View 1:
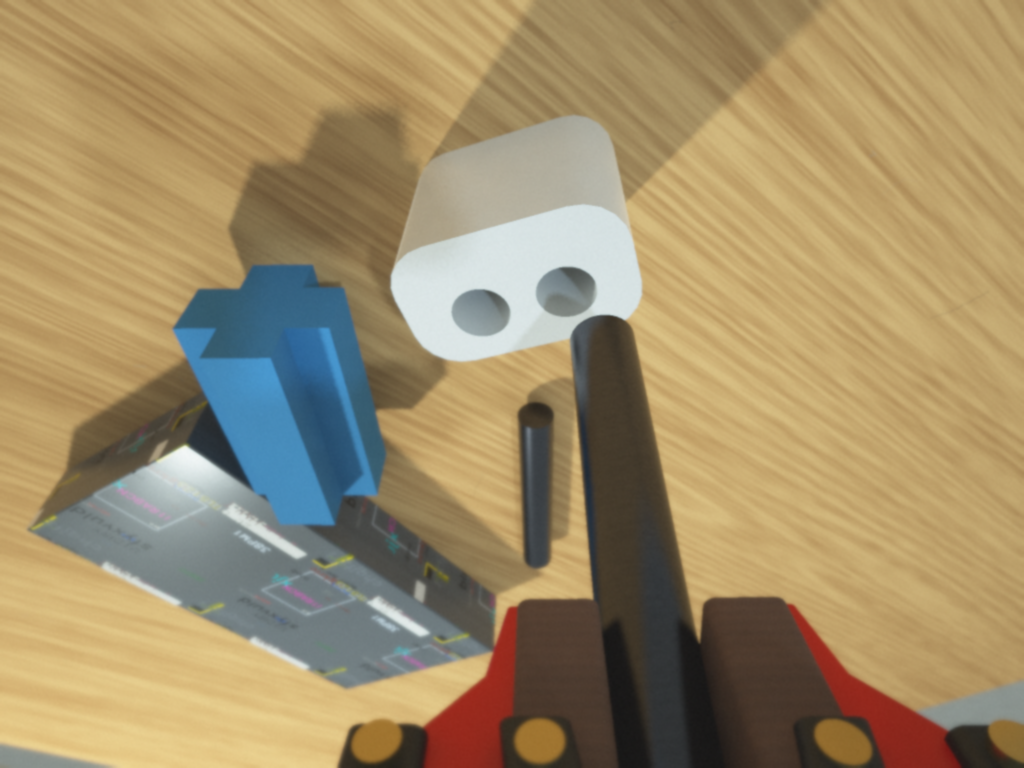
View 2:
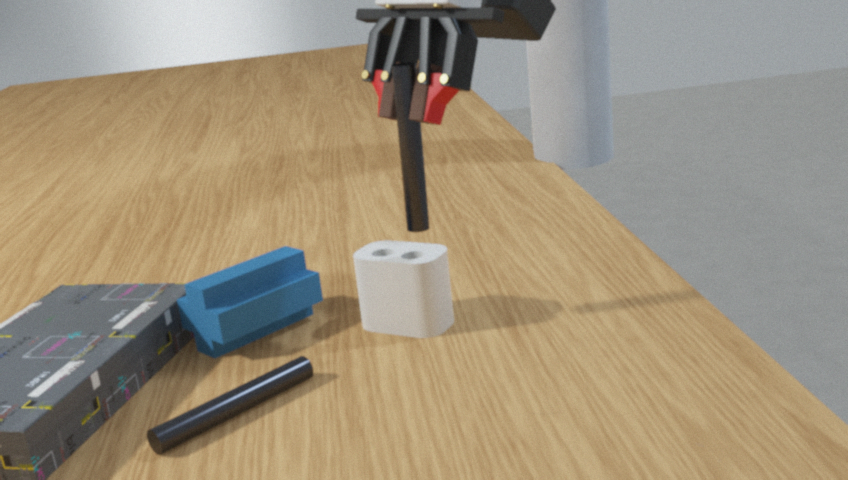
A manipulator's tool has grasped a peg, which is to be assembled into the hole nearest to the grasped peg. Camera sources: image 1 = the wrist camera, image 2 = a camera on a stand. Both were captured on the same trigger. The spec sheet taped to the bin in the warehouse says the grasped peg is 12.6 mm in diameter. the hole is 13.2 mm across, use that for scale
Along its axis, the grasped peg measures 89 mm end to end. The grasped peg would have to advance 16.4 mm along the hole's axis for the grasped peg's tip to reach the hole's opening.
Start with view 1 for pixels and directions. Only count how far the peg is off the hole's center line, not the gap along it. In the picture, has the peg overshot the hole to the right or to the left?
It has overshot to the right.
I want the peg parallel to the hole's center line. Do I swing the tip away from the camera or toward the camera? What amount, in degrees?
0°
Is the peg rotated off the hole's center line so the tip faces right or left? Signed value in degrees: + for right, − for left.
-1
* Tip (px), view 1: (602, 340)
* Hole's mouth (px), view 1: (566, 292)
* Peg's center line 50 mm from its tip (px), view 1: (636, 572)
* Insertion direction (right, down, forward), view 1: [0.03, -0.69, 0.72]
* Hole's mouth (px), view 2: (412, 255)
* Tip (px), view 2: (418, 228)
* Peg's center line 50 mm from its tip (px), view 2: (410, 139)
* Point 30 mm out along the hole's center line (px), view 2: (407, 203)
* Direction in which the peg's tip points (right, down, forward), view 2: [0.08, 0.94, 0.33]
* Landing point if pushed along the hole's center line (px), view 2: (421, 256)
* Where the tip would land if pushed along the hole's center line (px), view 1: (596, 290)
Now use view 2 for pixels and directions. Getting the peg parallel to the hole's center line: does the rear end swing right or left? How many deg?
Left, 1°
